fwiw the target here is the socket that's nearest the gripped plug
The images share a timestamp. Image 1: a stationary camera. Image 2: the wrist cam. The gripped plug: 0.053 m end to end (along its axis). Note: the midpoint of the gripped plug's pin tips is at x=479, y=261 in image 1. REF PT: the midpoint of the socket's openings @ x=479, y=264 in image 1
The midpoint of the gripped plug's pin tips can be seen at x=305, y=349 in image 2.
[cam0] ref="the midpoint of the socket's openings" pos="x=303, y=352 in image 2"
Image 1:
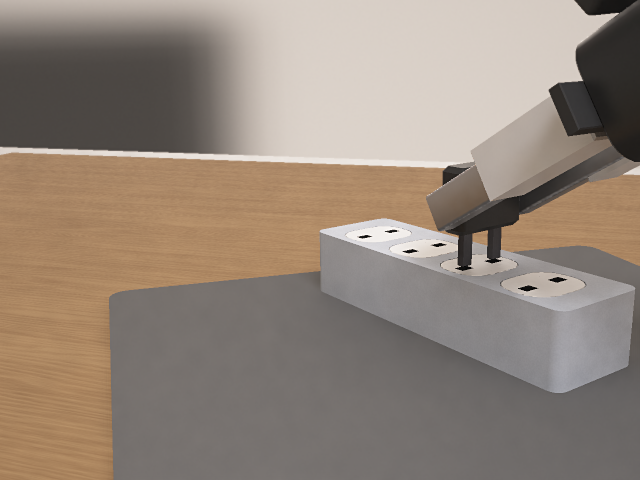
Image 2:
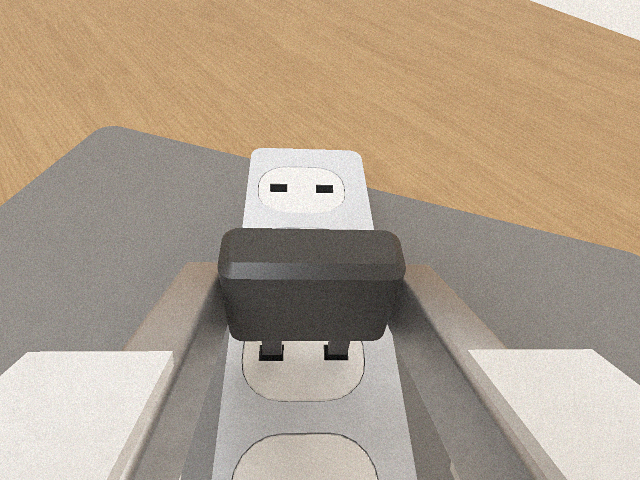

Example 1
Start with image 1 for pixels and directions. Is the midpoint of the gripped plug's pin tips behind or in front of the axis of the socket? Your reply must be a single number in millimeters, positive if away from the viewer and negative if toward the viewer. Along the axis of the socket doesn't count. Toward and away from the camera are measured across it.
+0.4
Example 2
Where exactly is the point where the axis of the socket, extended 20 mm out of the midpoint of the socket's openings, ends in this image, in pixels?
x=480, y=228
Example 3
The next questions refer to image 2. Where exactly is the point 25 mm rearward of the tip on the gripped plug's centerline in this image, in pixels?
x=308, y=309
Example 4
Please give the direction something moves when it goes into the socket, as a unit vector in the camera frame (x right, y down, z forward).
[-0.06, 0.67, 0.74]
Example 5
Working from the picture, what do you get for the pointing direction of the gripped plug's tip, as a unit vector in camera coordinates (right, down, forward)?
[-0.06, 0.67, 0.74]
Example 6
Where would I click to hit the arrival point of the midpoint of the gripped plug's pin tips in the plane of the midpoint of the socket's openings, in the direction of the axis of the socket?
x=304, y=351
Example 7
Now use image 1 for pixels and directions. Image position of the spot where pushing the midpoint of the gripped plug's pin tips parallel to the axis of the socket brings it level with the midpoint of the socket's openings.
x=479, y=264
